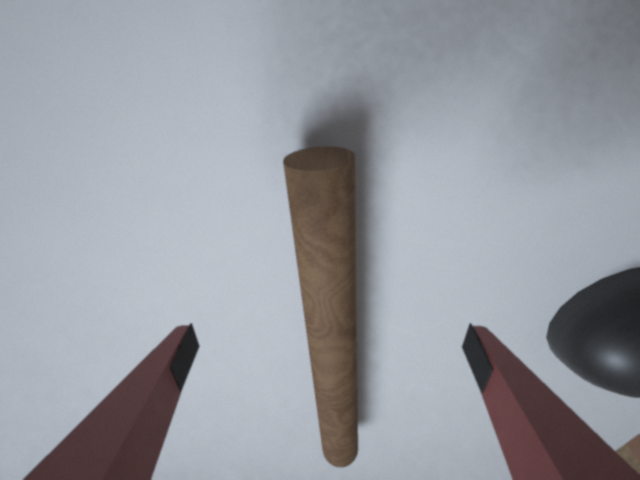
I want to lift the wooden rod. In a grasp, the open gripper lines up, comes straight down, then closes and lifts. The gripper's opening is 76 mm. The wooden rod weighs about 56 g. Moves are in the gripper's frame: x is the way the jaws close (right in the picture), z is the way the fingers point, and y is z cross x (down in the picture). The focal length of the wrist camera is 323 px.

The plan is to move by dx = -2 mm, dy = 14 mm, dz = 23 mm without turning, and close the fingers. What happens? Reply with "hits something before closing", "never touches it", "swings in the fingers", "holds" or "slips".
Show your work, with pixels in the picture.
Open fingertips: (221, 310) and (428, 310)
Their height above the table: 33 mm
Way in: clear.
Between the pads: nothing. They close 9 mm short of it.
Answer: never touches it
